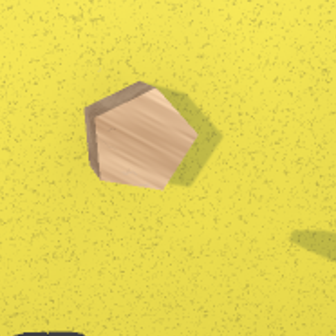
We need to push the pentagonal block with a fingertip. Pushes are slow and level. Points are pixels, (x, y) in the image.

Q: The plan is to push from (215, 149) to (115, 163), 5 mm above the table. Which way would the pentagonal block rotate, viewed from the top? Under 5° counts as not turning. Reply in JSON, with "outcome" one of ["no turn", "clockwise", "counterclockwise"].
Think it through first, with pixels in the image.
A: In the image, it goes mostly left.
The center of mass is at (134, 136). Projected to the push's height, it's at (130, 133).
The push's line passes below the center of mass.
Pushing left, below the center of mass, turns it clockwise.
Answer: {"outcome": "clockwise"}
